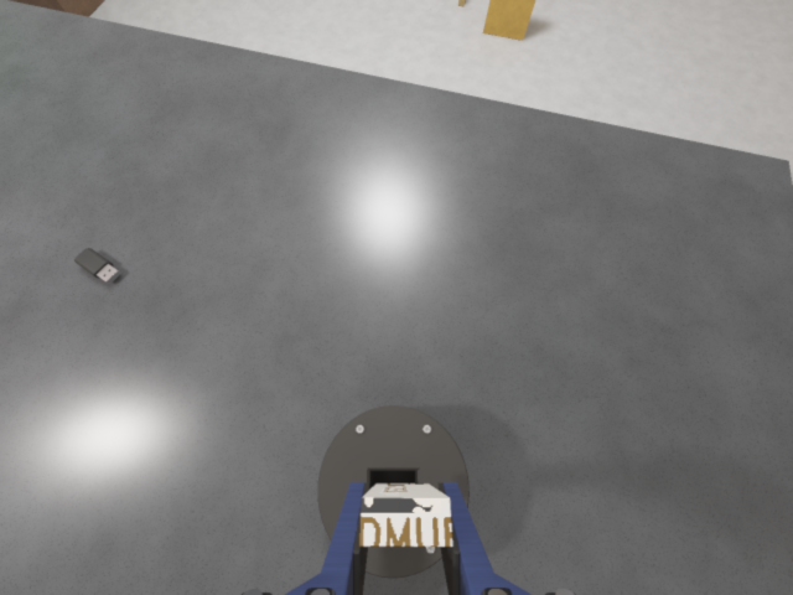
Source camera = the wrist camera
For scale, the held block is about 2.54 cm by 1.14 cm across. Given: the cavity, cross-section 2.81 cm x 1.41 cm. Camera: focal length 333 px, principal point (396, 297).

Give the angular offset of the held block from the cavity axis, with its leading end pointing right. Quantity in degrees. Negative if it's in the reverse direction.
0
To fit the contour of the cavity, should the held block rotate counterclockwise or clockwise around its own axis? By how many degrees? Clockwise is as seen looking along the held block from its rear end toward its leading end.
0°
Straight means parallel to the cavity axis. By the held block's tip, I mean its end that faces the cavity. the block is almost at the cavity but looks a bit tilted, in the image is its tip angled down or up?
its tip is angled down.
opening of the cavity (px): (393, 484)
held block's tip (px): (402, 497)
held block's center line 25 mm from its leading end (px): (403, 502)
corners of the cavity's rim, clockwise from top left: (369, 470), (417, 470), (418, 498), (369, 498)
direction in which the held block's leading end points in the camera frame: [0.00, 0.45, 0.89]
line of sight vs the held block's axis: 5°
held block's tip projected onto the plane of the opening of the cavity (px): (401, 485)
